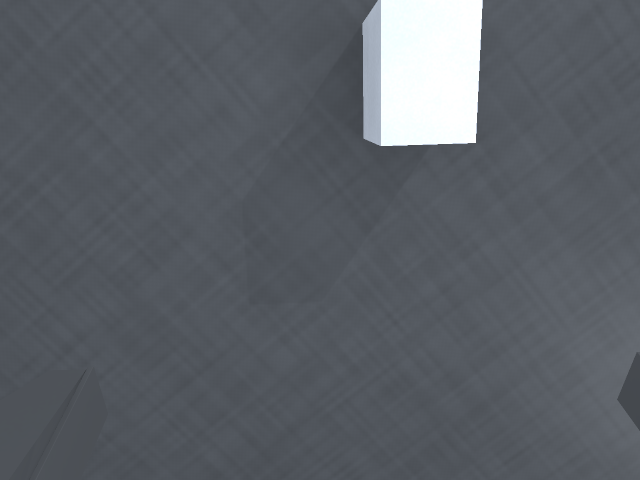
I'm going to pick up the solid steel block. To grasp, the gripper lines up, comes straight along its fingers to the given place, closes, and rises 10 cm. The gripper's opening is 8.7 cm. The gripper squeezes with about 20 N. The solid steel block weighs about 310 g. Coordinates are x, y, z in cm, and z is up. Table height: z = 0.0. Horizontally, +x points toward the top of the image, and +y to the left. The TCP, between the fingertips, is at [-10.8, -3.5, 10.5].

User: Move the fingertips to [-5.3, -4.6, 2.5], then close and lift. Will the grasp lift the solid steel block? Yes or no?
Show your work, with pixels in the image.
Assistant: Open fingertips: [227, 74] and [521, 71]
Their height above the table: 2.5 cm
Way in: clear.
The fingers overlap it by 1.7 cm from their tips.
Width at the pads: 2.6 cm
Once gripped, the pads press on it head-on.
Weight: about 310 g
Center of mass: [413, 77]
The pads can hold that.
Answer: Yes
